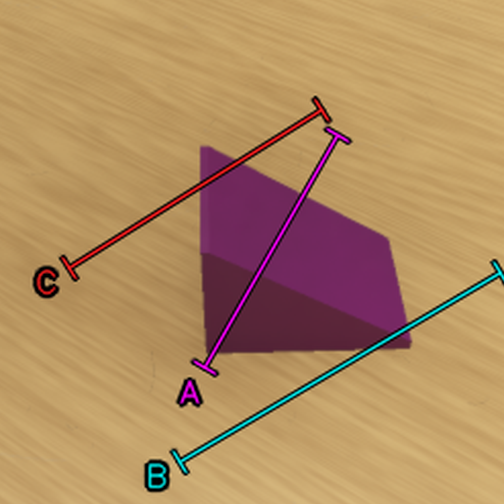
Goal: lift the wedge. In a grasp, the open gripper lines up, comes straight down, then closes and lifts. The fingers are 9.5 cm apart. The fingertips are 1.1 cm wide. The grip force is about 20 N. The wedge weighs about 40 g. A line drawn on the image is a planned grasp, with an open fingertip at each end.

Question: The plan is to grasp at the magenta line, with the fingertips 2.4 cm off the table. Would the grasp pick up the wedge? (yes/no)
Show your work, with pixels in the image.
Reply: Open fingertips: (204, 367) and (337, 135)
Way in: clear.
The fingers overlap it by 0.9 cm from their tips.
They meet a corner or a slope.
That's too steep for friction to hold.
Answer: no
